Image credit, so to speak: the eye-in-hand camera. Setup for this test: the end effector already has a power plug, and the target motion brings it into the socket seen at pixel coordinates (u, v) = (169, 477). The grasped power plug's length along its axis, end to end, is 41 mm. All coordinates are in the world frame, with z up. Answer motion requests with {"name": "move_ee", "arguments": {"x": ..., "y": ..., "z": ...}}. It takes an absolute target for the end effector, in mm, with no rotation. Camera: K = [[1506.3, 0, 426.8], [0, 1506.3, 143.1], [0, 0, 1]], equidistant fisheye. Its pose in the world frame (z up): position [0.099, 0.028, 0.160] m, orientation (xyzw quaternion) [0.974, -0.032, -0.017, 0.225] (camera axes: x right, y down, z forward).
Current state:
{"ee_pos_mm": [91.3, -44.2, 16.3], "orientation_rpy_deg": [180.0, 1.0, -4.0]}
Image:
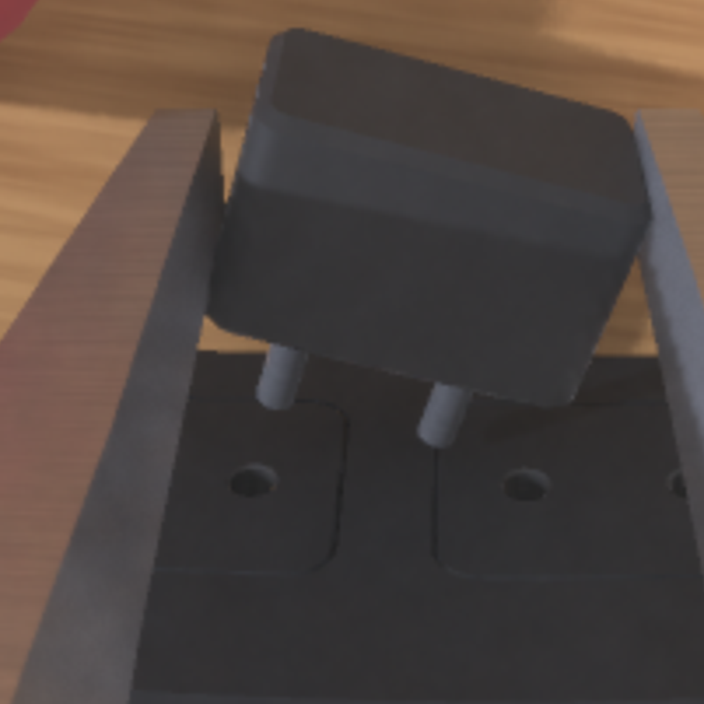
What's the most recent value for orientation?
[180.0, 1.0, -4.0]
